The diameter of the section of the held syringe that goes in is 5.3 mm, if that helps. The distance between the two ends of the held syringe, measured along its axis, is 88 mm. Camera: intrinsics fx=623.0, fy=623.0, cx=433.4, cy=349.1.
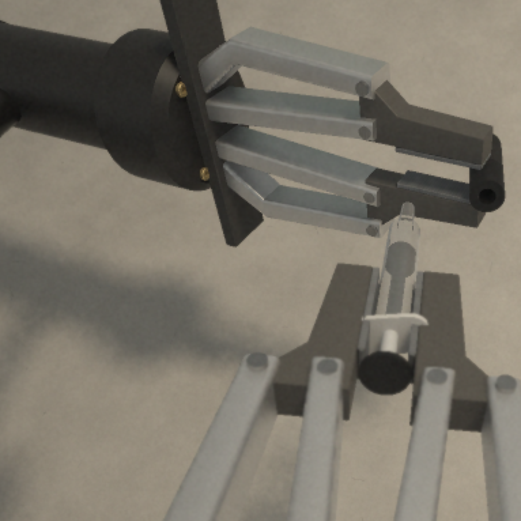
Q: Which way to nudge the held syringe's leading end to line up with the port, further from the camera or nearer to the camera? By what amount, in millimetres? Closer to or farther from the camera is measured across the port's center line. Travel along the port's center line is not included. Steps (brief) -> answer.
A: Leading end at (407, 207), port at (487, 196)
Gap along the axis ≈ 3.0 mm
Pushed straight in, it lands at (408, 203)
Its miss has a component of 10.8 px further from the camera
Scale that way ≈ 2.62 px/mm
Offset = 10.8 / 2.62 = 4.1 mm
Answer: Nearer, 4.1 mm

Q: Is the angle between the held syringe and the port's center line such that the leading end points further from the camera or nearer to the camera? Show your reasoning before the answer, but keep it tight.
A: Leading end at (407, 207)
50 mm back along its center line: (397, 285)
If it were straight, that would be at (394, 300)
The difference has a component of 14.5 px nearer to the camera
At about 2.83 px/mm, that's 14.5 / 2.83 = 5.1 mm
Its tail end leans asin(5.1 / 50) = 6° that way, so its leading end points further from the camera
Answer: Further

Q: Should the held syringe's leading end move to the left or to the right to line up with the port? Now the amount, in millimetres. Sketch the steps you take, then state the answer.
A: Leading end at (407, 207), port at (487, 196)
Gap along the axis ≈ 3.0 mm
Pushed straight in, it lands at (408, 203)
Its miss has a component of 78.1 px to the left
Scale that way ≈ 2.94 px/mm
Offset = 78.1 / 2.94 = 26.6 mm
Answer: Right, 26.6 mm
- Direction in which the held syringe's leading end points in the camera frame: [0.03, -0.61, 0.79]
